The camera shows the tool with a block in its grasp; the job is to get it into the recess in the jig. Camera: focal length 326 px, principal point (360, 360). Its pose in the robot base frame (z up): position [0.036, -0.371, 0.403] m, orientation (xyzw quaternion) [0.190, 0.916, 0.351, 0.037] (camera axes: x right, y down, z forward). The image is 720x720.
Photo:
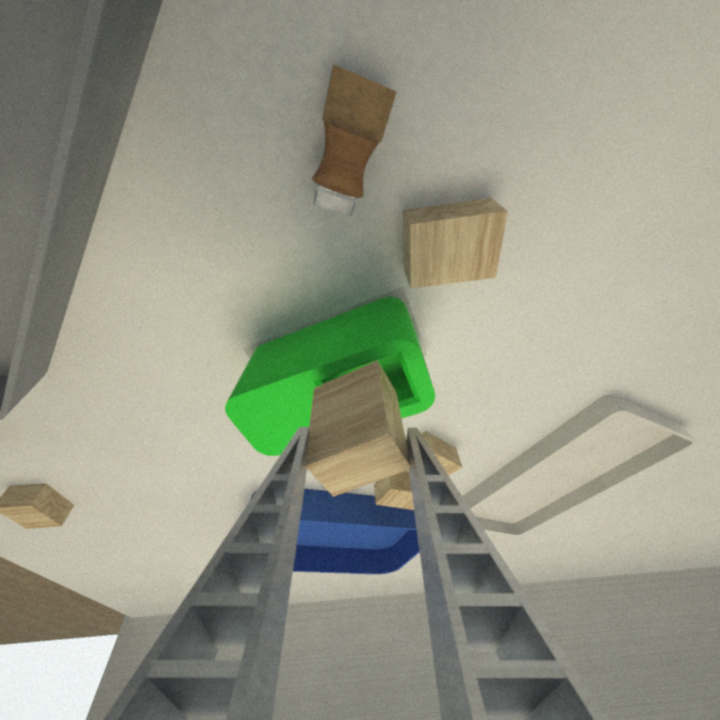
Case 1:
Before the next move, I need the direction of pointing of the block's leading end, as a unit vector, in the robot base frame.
[0.03, 0.13, -0.99]

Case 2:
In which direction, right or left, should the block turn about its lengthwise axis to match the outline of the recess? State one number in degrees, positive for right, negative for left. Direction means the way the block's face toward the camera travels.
5

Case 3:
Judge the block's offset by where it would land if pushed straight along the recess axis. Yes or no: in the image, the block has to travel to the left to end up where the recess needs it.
No

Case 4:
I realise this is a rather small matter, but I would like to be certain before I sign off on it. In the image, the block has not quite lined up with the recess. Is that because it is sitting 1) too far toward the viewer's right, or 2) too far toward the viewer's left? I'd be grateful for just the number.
2

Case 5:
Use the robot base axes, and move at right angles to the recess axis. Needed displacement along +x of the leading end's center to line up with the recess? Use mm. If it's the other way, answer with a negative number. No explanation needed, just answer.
-3

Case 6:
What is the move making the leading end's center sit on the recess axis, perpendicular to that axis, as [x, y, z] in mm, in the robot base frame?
[-2.8, 7.2, 1.2]

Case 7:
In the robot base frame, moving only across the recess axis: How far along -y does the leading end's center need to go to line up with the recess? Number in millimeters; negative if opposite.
-7

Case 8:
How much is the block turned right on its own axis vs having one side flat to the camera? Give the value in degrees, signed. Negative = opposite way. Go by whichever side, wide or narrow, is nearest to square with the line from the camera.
-25

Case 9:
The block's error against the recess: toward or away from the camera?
Toward

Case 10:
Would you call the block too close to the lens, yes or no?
Yes

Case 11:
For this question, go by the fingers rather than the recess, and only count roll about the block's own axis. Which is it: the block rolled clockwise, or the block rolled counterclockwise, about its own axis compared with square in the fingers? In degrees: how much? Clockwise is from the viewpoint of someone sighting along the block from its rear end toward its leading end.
27° counterclockwise

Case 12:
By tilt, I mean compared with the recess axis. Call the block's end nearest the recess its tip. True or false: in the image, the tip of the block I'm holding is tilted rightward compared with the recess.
False

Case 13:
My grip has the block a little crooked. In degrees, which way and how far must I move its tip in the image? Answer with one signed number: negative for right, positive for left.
-2°
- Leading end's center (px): (355, 390)
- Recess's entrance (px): (368, 391)
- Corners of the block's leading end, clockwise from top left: (313, 388), (377, 360), (395, 391), (335, 416)
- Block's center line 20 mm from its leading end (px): (357, 426)
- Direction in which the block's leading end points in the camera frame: [-0.04, -0.55, 0.83]
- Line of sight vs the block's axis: 39°
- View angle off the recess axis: 38°
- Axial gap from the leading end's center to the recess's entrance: 7 mm
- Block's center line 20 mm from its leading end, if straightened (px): (354, 425)
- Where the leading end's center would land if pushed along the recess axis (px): (355, 380)
